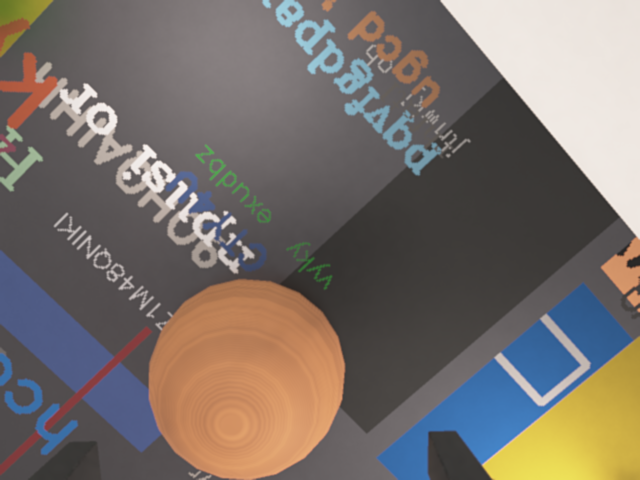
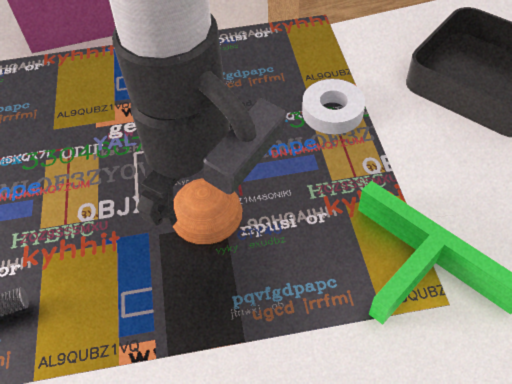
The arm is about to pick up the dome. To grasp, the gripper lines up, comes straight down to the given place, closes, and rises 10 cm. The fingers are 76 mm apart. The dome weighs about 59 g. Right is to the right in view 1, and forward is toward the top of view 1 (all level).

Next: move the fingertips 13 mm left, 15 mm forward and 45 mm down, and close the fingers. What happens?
It slips out of the fingers as they lift.

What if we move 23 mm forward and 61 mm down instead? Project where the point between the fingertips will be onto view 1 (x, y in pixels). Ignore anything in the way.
(282, 291)

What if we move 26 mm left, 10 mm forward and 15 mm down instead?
(170, 387)
